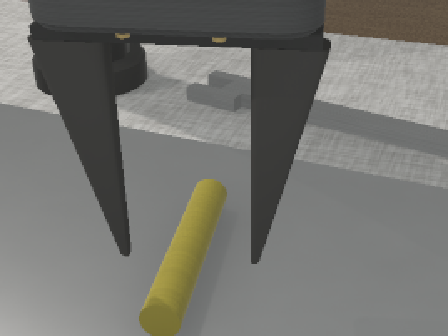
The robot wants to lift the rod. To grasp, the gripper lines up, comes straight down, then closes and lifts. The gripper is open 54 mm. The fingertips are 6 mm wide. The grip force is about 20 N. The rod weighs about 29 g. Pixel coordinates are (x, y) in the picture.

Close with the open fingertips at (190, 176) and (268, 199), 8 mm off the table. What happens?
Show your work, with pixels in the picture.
Way in: clear.
Between the pads: nothing. They close 6 mm to the side of it.
Answer: The fingers miss it, and close on air.
